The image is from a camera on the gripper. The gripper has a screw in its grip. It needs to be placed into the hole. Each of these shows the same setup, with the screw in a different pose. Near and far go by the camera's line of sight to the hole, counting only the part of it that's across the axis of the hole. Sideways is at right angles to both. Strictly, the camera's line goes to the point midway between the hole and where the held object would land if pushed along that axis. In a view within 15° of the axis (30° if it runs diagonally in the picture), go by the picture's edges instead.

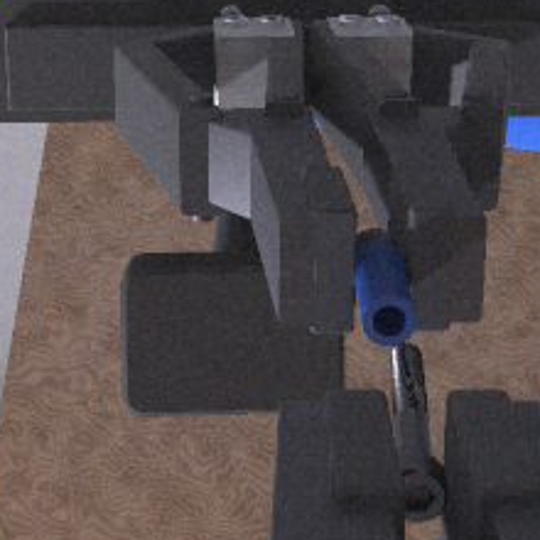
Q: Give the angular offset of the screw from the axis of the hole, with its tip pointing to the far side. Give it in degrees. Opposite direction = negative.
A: 1
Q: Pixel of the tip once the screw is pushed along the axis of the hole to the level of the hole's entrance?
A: (396, 313)

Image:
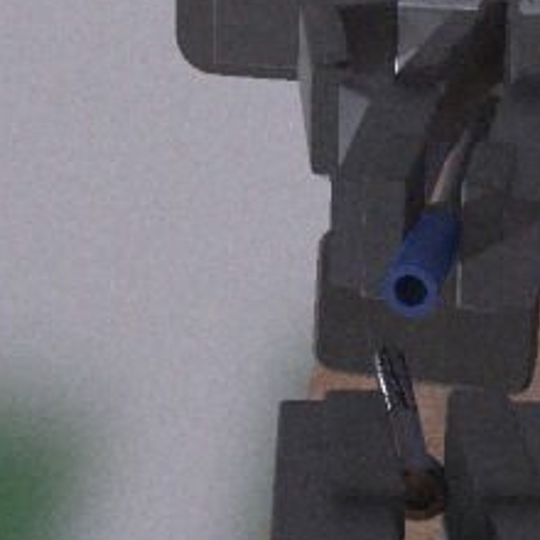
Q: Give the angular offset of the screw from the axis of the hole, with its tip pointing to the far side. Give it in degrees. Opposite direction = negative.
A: 9
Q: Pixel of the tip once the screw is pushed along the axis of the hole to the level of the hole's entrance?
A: (411, 312)

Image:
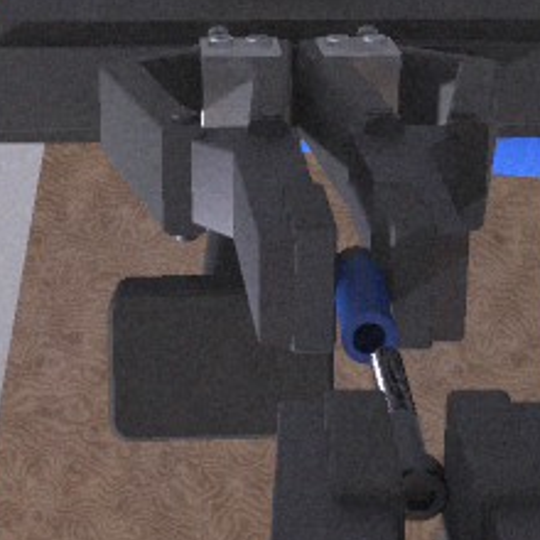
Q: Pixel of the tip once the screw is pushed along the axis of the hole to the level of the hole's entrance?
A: (379, 327)

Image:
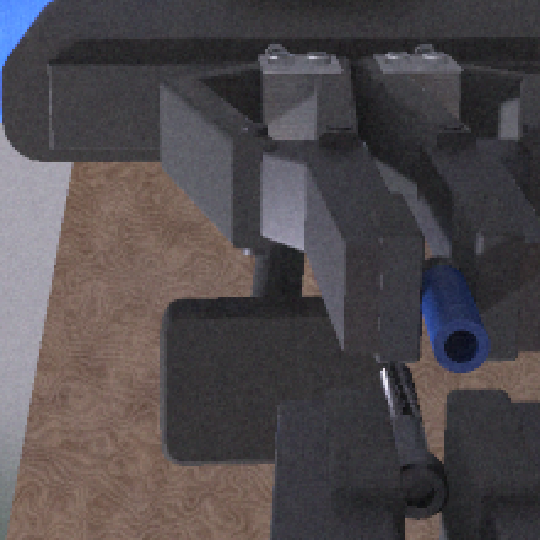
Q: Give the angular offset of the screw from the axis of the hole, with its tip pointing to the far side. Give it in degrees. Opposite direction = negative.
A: 3
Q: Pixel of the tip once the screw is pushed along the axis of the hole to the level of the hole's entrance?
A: (391, 353)

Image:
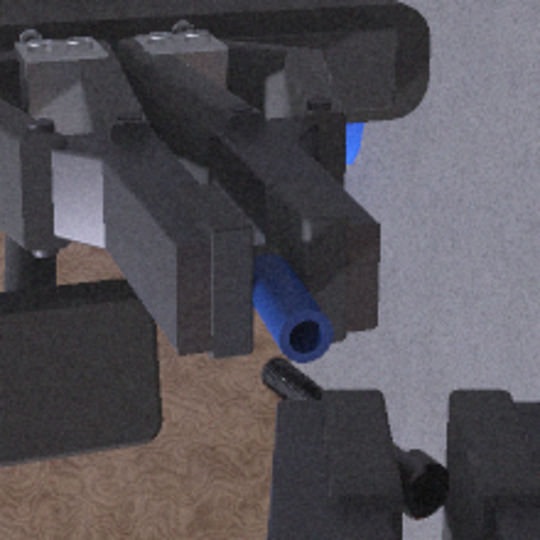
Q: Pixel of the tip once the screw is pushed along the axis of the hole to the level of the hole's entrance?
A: (256, 340)

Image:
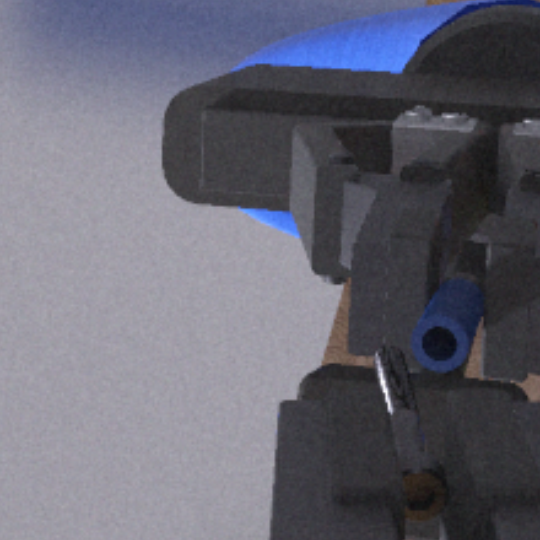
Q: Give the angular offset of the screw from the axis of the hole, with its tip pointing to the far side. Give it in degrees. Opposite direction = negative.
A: -1
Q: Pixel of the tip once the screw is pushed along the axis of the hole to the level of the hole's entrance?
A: (398, 343)

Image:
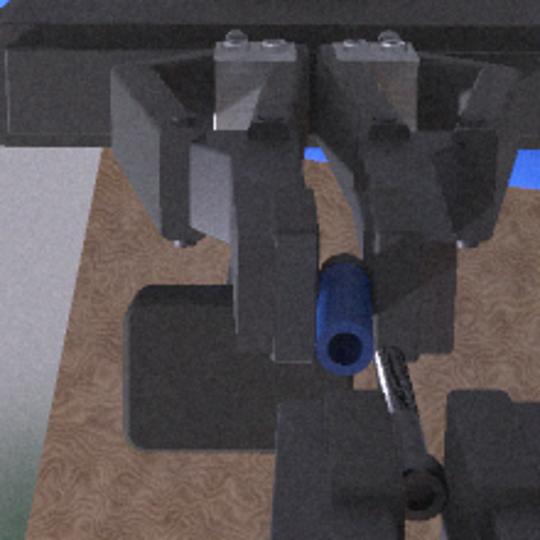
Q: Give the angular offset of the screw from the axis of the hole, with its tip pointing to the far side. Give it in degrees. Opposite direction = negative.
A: -1
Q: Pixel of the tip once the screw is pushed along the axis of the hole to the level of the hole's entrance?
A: (388, 352)

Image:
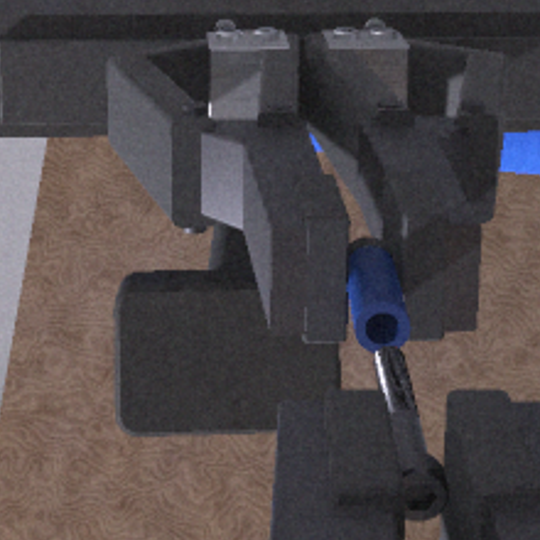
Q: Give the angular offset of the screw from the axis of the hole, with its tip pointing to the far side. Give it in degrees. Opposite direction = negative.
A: 0
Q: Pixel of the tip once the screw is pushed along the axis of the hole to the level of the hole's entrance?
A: (382, 328)
